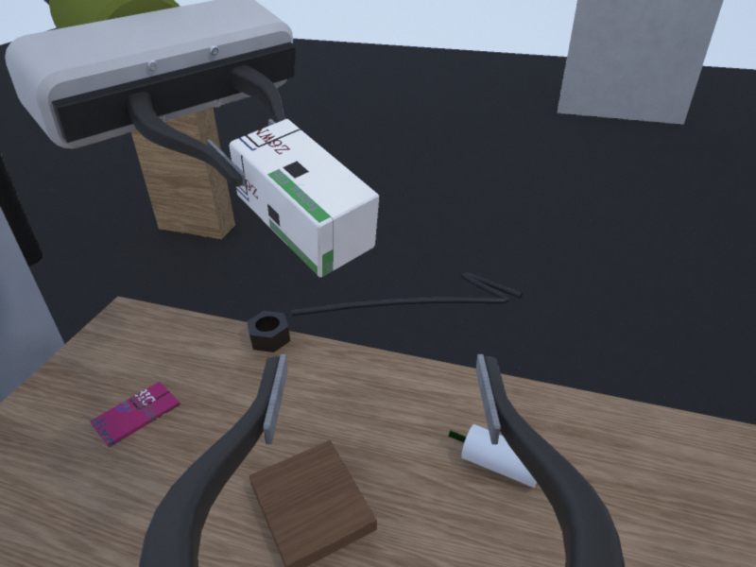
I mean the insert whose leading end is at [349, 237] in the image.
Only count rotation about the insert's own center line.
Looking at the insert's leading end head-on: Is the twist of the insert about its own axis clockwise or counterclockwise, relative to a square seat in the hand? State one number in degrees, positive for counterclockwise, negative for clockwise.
5
